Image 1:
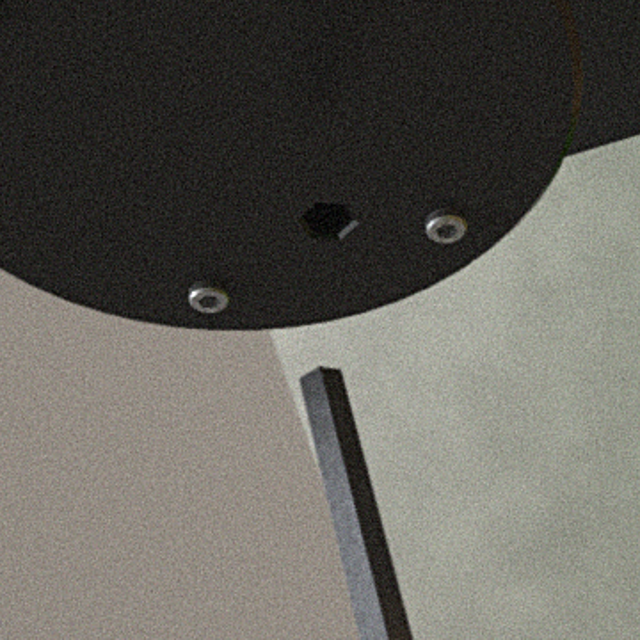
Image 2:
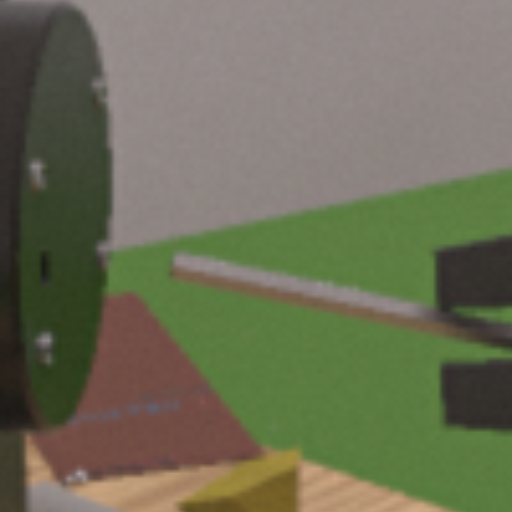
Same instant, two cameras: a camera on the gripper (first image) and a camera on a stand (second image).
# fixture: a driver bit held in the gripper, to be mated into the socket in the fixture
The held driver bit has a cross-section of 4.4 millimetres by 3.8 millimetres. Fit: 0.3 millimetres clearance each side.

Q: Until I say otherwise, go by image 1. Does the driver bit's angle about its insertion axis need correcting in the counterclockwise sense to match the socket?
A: Yes.

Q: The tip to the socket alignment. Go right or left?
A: right

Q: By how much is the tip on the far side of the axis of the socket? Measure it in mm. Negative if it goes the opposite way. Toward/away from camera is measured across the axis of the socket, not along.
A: 0.3

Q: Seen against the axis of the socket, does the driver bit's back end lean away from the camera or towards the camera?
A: towards

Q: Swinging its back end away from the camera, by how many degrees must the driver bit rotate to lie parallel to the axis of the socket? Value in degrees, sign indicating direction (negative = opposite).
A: 4

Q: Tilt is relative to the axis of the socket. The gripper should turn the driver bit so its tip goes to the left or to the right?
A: So the tip goes to the right.

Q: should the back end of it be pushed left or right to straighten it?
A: left
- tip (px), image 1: [320, 379]
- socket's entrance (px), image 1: [328, 221]
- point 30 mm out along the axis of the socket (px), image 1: [338, 485]
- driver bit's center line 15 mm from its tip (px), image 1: [355, 517]
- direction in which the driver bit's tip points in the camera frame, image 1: [-0.27, -0.68, 0.69]
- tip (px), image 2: [172, 265]
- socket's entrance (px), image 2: [45, 268]
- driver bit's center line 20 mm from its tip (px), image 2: [307, 293]
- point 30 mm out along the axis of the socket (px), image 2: [248, 276]
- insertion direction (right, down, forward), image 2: [-0.99, -0.03, 0.13]
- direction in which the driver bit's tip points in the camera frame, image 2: [-0.98, -0.21, 0.07]
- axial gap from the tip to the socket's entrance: 18.8 mm
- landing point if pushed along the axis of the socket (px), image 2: [45, 260]
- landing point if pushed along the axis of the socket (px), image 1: [316, 223]

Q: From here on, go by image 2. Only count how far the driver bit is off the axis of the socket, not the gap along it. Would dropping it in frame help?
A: Yes

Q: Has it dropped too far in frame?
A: No

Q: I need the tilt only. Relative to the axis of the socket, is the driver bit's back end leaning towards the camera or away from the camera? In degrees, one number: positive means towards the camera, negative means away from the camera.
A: -4

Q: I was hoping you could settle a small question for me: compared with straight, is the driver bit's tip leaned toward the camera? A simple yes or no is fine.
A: Yes
